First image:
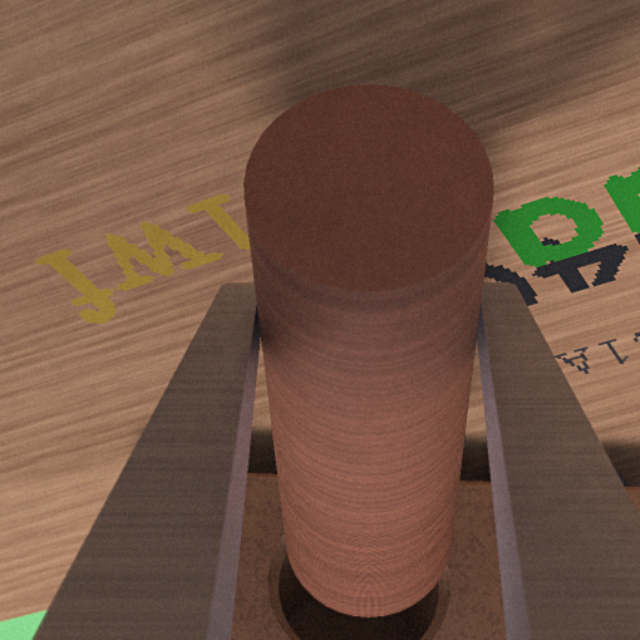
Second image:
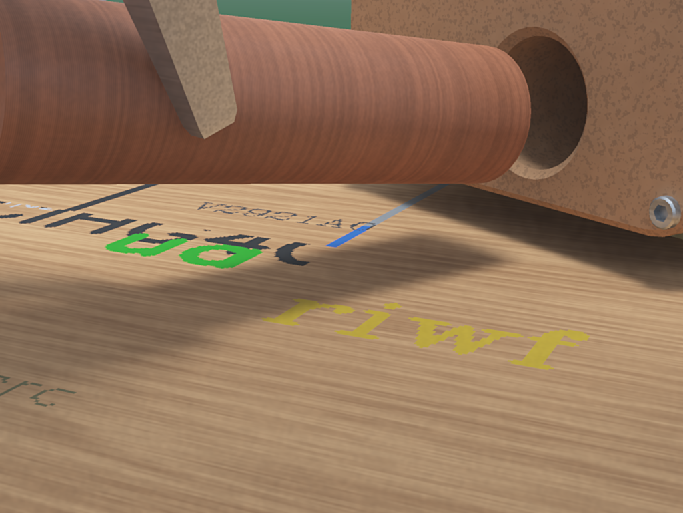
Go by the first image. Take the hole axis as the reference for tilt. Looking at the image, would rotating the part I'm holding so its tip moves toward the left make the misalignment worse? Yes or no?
No
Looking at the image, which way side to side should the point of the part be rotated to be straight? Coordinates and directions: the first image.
Left
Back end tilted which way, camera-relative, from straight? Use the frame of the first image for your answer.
Toward the camera.
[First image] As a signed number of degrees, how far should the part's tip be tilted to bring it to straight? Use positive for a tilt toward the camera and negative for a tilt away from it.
+7°
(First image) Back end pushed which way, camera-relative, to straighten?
Away from the camera.
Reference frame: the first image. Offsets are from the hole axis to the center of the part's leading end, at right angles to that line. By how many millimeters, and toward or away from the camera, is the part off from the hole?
1 mm away from the camera.
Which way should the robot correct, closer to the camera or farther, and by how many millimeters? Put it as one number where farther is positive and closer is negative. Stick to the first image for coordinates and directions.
-1 mm
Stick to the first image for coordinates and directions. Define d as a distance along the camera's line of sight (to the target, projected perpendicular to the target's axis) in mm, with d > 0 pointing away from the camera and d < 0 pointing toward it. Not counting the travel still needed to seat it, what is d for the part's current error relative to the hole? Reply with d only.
1
